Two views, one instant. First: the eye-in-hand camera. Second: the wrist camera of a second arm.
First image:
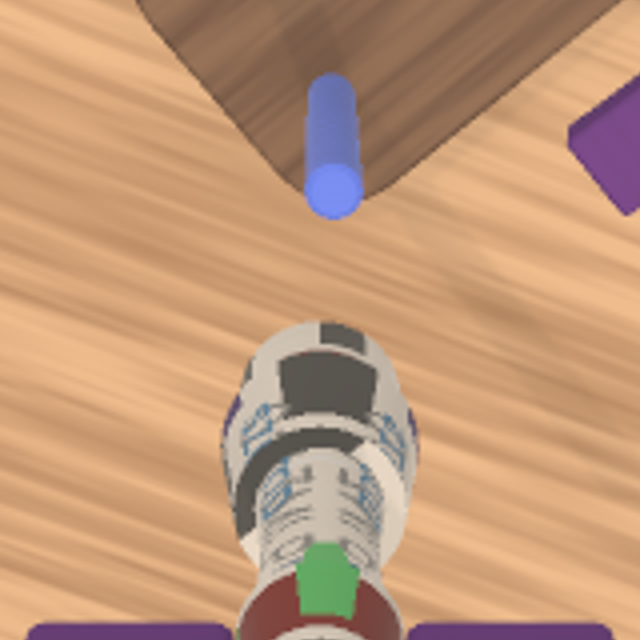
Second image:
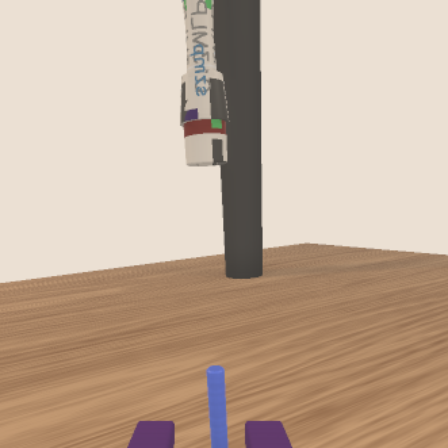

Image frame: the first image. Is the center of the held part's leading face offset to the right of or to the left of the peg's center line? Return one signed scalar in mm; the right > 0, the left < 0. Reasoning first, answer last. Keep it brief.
Leading end at (319, 396), peg at (334, 192)
Gap along the axis ≈ 59.5 mm
Pushed straight on, it lands at (319, 192)
Its miss has a component of 14.1 px to the left
Scale that way ≈ 10.31 px/mm
Offset = 14.1 / 10.31 = 1.4 mm
Answer: -1.4

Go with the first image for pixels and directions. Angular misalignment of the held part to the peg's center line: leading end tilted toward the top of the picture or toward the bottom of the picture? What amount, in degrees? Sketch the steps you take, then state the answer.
Leading end at (319, 396)
30 mm back along its center line: (319, 574)
If it were straight, that would be at (319, 574)
The difference has a component of 0.0 px toward the top of the picture
At about 16.74 px/mm, that's 0.0 / 16.74 = 0.0 mm
Its back end leans asin(0.0 / 30) = 0° that way
Answer: 0°
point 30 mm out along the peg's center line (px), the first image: (336, 279)
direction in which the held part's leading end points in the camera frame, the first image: [0.00, -0.19, 0.98]
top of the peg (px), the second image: (215, 368)
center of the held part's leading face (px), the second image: (206, 164)
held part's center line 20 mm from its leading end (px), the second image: (202, 79)
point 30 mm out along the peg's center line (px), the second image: (209, 273)
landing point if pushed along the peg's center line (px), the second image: (217, 366)

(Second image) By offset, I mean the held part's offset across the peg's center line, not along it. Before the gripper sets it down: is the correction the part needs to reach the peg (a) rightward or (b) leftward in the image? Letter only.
b
